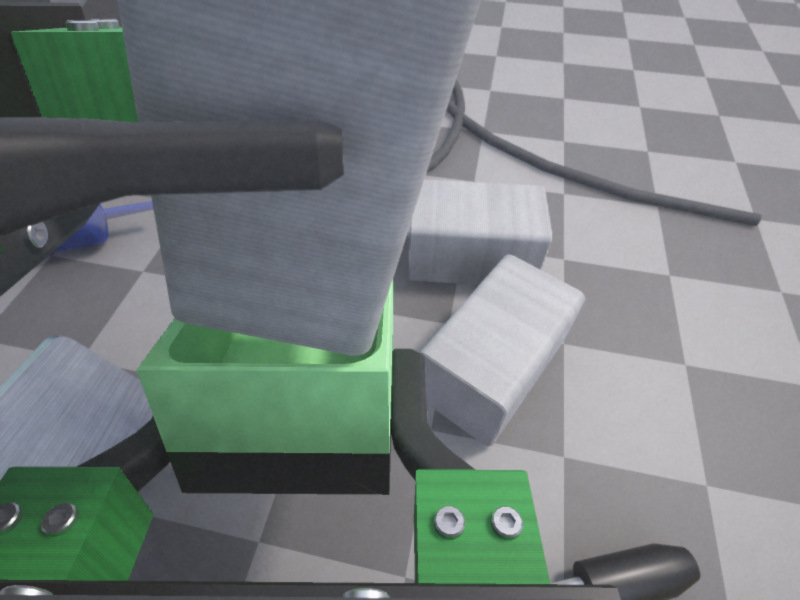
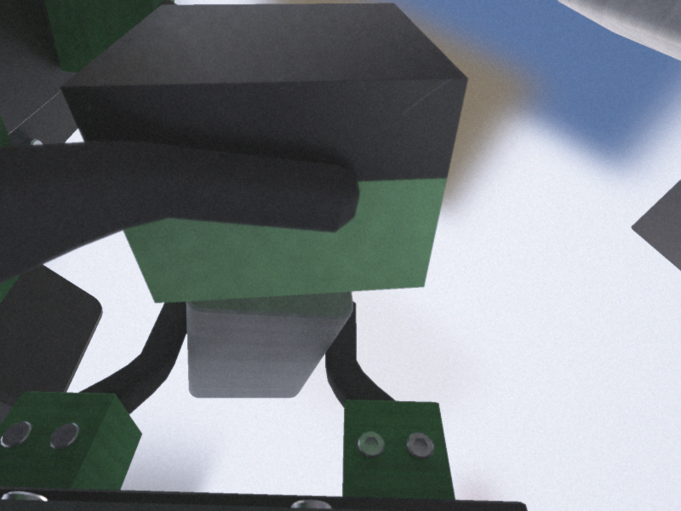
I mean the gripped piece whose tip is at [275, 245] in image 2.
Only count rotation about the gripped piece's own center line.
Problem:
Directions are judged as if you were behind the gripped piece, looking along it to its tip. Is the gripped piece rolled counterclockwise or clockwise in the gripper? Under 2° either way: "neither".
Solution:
Clockwise
